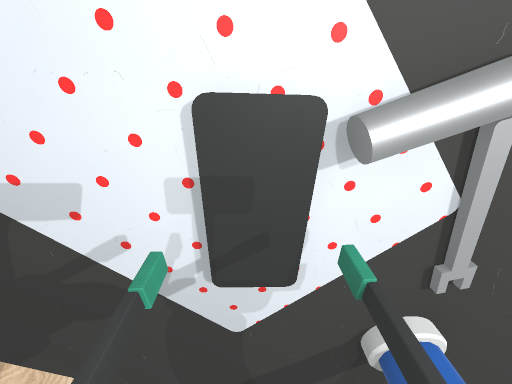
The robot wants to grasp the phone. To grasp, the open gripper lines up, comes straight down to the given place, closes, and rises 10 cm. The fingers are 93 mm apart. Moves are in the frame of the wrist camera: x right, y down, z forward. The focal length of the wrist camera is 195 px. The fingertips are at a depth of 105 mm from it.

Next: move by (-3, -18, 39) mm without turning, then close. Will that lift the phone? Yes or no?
Yes
